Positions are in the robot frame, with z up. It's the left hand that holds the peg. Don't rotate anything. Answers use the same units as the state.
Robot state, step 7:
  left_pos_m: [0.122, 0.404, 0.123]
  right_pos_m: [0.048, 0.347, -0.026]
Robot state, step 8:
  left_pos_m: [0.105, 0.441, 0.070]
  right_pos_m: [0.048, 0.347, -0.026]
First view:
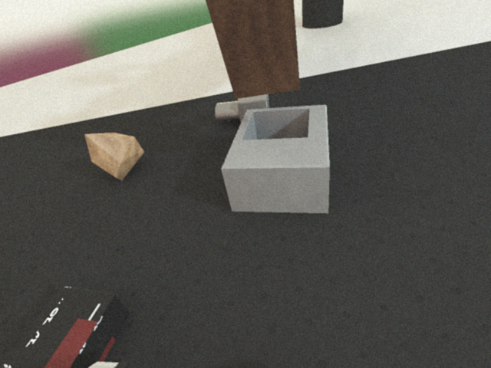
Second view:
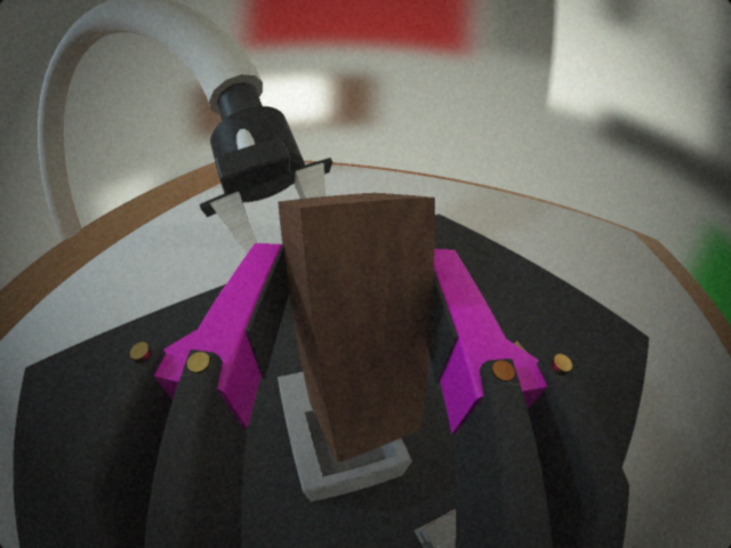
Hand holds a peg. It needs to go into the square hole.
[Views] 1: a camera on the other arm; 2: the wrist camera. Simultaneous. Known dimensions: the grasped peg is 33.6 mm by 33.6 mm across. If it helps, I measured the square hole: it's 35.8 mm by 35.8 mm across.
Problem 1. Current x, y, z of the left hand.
[0.105, 0.441, 0.070]
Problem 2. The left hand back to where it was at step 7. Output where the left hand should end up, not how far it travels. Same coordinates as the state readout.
[0.122, 0.404, 0.123]
